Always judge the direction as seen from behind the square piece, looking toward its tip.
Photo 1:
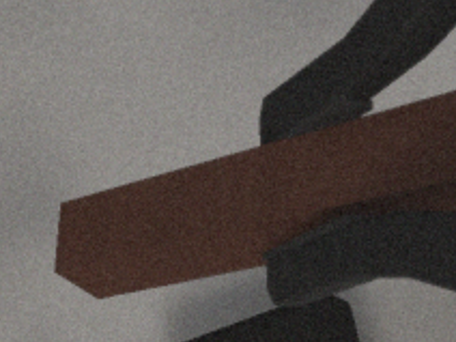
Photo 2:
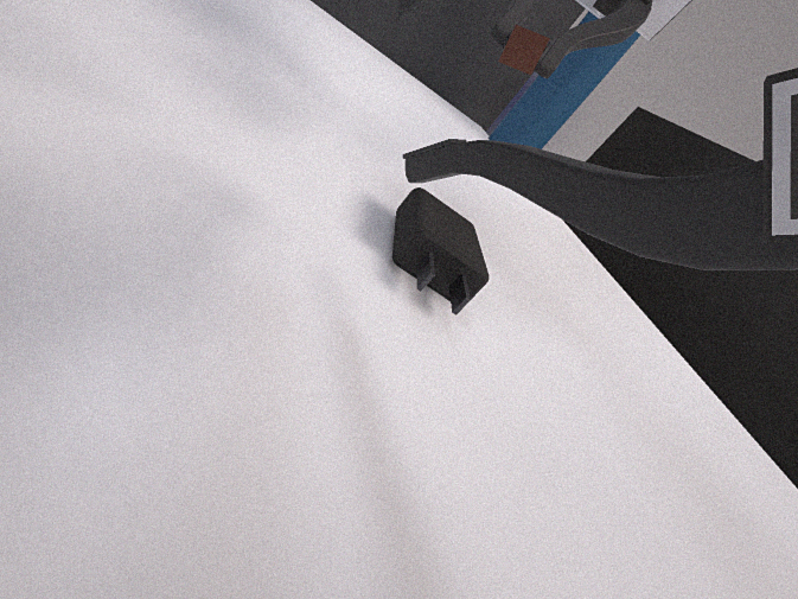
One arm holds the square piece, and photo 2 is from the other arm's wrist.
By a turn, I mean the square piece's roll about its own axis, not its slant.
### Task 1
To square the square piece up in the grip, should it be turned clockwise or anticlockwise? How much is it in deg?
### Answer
anticlockwise, 14°
